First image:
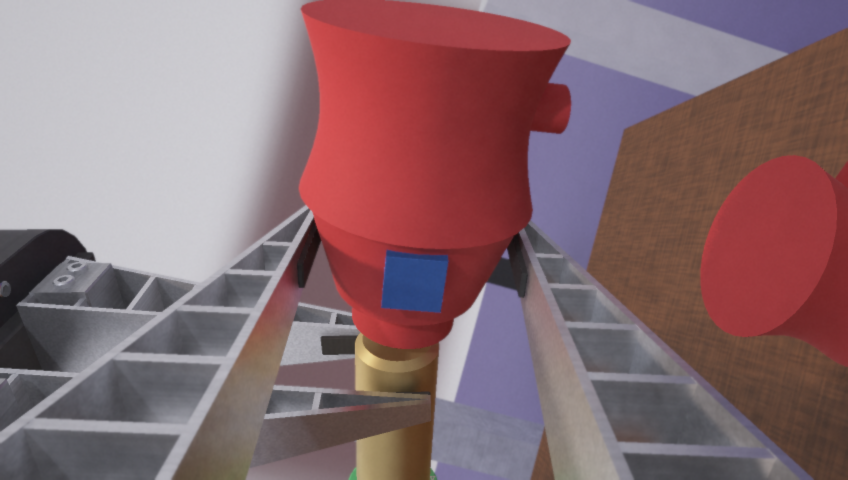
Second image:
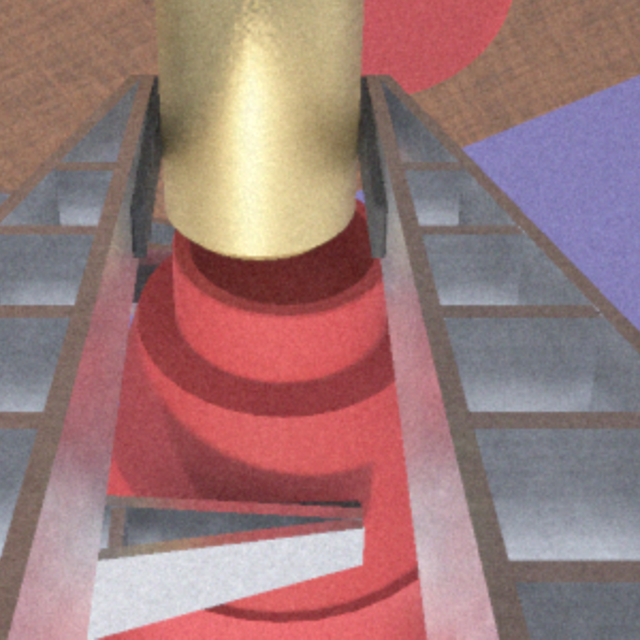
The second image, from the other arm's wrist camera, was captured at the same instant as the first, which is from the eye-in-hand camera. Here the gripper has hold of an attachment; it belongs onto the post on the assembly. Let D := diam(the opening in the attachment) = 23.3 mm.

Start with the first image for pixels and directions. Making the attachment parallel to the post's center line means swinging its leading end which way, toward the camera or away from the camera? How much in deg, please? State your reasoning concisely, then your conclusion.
If it were straight, the attachment would be seen about 54° from end-on
It's seen about 54° from end-on
Its back end leans 54 - 54 = 0°
=> 0 deg
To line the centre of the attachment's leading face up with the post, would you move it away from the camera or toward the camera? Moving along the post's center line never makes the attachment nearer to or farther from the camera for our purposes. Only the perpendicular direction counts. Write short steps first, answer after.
The first image: leading end at [402, 317], post at [397, 338]
The second image: leading end at [282, 242], post at [260, 213]
Let g be the gap along the axis, d the offset away from the first image's camera, and s the offset to the right in the first image
s ≈ 1.3 mm
In the first image it looks 5.7 mm out along the axis: 0.79 g + 0.61 d = 5.7
In the second image it looks 2.8 mm across the axis (right is positive): 1.0 d = 2.8
Solving: g = 5.1 mm, d = 2.8 mm
=> Toward
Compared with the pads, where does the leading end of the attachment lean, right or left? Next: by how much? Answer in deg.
Left, 4 deg
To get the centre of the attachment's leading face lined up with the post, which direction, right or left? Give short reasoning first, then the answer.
Leading end at [402, 317], post at [397, 338]
Gap along the axis ≈ 5.1 mm
Pushed straight on, it lands at [402, 332]
Its miss has a component of 4.6 px right
Scale that way ≈ 3.66 px/mm
Offset = 4.6 / 3.66 = 1.3 mm
=> Left
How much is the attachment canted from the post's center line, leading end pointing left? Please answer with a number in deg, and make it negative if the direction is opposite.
4
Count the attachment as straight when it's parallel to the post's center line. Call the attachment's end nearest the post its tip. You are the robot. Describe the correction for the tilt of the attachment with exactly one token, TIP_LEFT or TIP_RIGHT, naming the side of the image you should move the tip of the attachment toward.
TIP_RIGHT
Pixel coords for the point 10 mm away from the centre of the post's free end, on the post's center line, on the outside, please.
[398, 307]
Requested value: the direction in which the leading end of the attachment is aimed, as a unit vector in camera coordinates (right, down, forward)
[-0.11, 0.87, 0.48]
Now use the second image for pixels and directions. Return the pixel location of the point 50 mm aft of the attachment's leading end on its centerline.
[275, 507]
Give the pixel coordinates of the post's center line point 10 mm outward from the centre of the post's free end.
[260, 279]
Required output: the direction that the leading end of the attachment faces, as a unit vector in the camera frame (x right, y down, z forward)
[0.01, -0.83, -0.56]
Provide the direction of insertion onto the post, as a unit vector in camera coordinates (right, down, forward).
[0.00, -0.86, -0.50]
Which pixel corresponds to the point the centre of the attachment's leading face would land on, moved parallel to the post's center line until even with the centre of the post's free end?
[282, 207]
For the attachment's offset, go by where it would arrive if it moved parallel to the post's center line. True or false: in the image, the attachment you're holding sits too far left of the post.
False
